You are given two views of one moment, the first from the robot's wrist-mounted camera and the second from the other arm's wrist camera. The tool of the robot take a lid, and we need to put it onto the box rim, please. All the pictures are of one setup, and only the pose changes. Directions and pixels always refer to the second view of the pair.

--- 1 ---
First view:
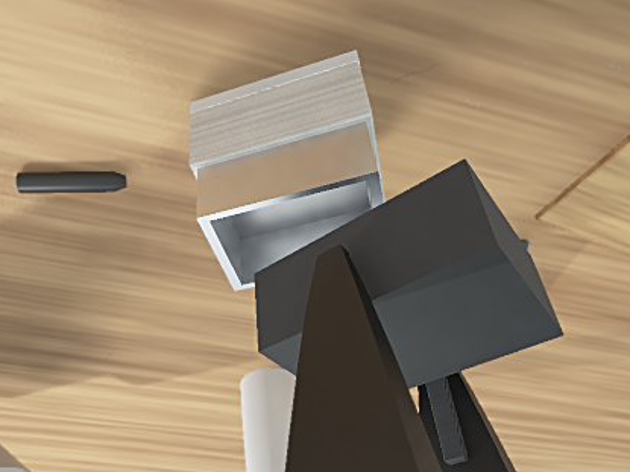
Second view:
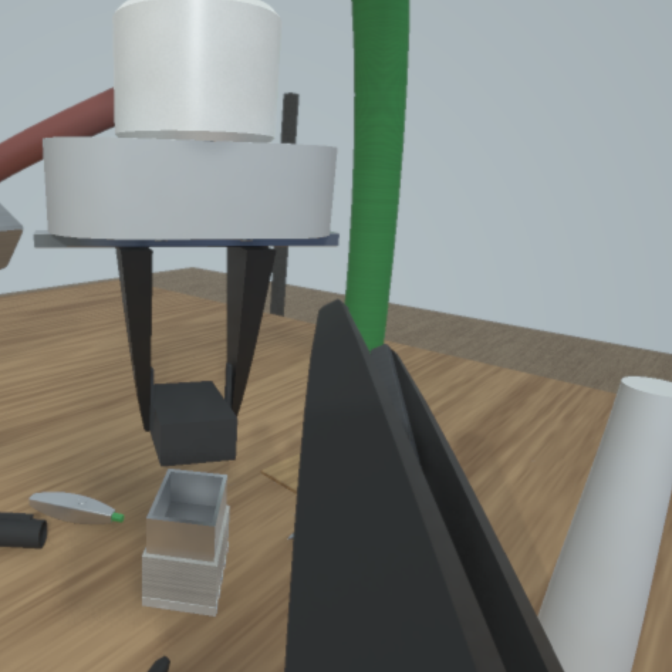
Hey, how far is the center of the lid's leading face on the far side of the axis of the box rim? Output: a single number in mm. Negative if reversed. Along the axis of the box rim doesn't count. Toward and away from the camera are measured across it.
20.1

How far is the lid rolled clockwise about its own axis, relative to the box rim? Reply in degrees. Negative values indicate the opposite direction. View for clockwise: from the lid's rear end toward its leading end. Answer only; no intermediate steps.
-22.4

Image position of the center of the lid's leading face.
(188,439)

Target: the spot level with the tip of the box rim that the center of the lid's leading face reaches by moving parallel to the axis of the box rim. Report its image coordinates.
(187,472)

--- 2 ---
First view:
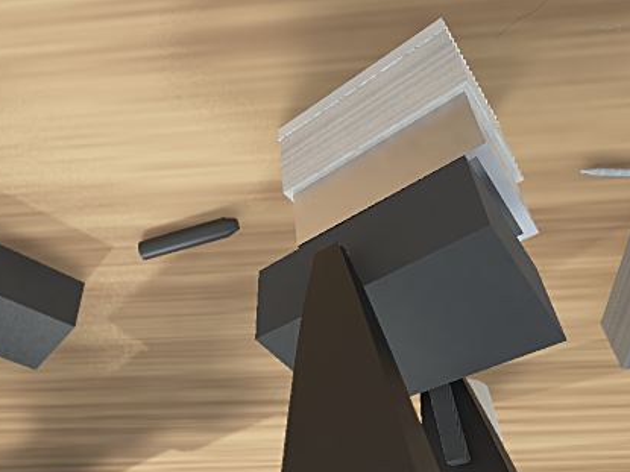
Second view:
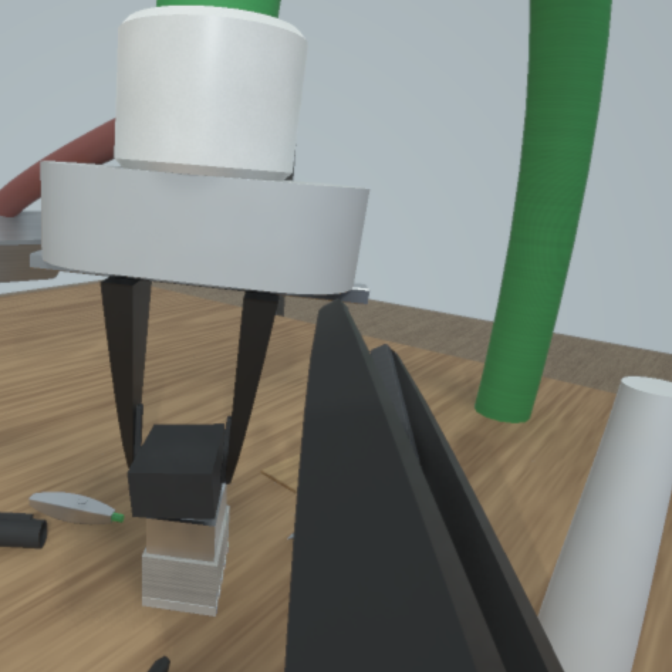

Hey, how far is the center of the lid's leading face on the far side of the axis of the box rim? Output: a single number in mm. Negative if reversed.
-5.2

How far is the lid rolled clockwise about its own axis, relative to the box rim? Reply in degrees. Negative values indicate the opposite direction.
-0.9

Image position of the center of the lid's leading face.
(183,488)

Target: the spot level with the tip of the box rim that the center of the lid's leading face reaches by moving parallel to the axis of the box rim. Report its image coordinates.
(183,501)
